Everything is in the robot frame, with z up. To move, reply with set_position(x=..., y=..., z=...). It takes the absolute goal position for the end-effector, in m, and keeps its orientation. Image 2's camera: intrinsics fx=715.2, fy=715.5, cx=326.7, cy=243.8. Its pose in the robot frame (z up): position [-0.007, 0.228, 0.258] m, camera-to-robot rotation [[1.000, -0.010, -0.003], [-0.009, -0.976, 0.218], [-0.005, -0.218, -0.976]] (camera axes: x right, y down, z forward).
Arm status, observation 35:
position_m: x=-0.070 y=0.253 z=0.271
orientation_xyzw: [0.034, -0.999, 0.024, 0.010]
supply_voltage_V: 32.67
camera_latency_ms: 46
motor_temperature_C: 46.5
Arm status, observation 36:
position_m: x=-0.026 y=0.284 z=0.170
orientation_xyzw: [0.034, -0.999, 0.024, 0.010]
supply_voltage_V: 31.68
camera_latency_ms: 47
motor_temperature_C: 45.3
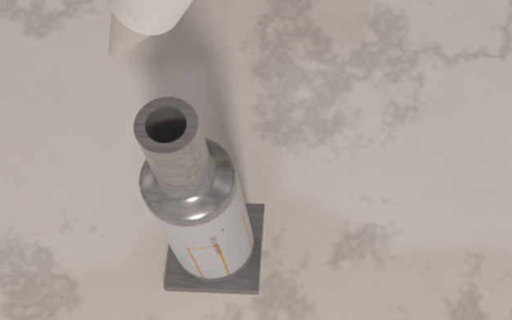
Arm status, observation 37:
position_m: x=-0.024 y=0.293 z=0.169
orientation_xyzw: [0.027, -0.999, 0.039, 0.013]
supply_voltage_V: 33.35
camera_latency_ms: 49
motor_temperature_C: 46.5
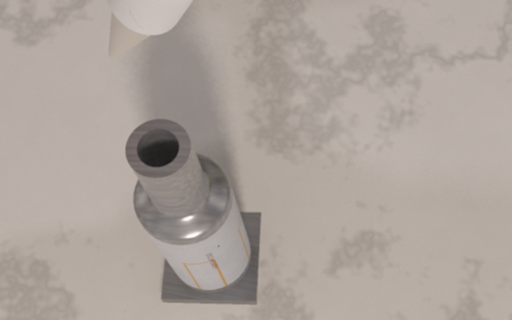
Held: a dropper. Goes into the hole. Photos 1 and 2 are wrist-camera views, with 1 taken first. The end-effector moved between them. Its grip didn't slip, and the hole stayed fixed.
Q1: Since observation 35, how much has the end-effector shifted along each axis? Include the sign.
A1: x=0.046 y=0.040 z=-0.102
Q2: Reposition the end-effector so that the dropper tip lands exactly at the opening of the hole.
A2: set_position(x=-0.024, y=0.287, z=0.130)
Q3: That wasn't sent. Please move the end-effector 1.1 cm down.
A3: set_position(x=-0.024, y=0.293, z=0.158)
